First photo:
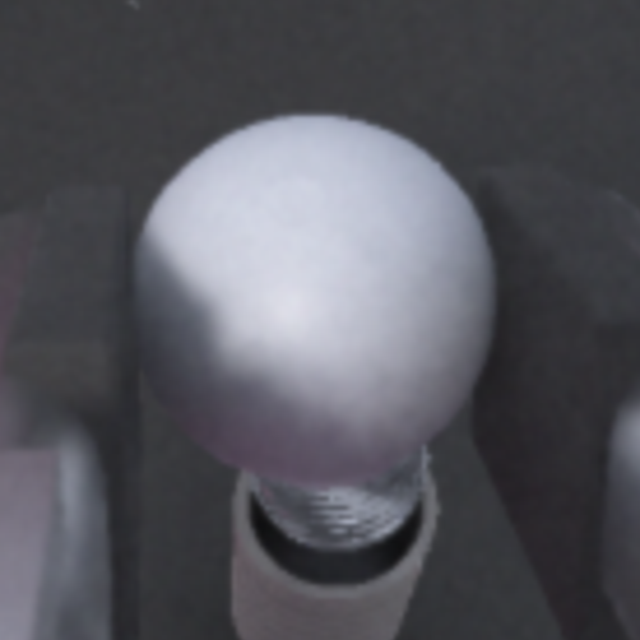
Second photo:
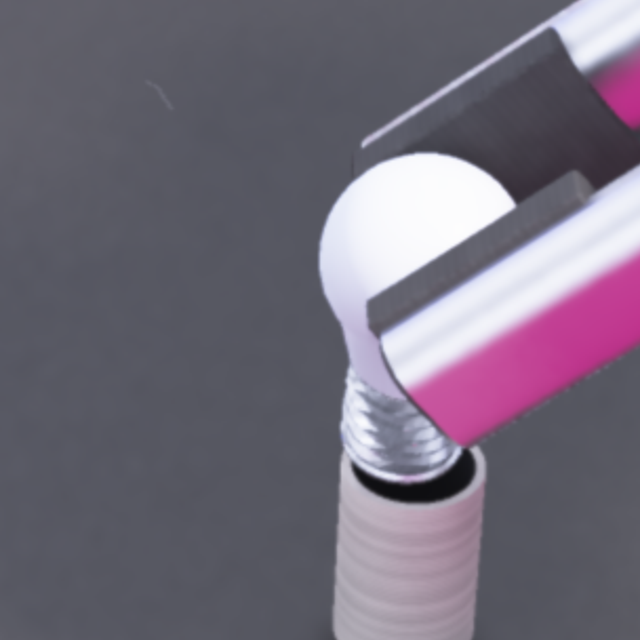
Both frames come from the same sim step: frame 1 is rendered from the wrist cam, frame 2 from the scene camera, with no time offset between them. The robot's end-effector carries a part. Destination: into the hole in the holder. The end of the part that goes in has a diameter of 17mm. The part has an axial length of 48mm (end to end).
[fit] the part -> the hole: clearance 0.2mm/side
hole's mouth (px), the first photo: [336, 504]
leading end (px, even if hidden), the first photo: [340, 471]
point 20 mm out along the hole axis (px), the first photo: [353, 414]
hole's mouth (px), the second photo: [413, 464]
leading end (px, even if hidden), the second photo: [401, 442]
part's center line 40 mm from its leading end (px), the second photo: [428, 230]
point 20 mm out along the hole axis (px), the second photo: [421, 349]
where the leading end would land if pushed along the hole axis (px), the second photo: [399, 463]
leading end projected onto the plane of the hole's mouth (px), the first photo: [337, 486]
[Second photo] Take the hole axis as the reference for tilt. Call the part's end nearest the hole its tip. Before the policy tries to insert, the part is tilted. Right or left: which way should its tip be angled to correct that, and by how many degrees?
Right, 3 degrees
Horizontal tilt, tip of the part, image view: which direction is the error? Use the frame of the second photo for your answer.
Left
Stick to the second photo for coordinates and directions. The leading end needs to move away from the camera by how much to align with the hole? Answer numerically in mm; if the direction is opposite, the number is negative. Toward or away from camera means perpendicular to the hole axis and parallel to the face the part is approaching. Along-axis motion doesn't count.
0.0
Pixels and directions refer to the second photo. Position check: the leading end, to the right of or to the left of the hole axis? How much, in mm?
left, 1.9 mm
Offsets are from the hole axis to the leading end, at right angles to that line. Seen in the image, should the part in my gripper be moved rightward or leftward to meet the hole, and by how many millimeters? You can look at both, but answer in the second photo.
Rightward, 1.9 mm
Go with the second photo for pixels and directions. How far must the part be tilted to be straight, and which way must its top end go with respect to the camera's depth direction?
8 degrees, top end away from the camera
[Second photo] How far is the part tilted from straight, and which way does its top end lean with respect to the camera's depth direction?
8 degrees, top end toward the camera
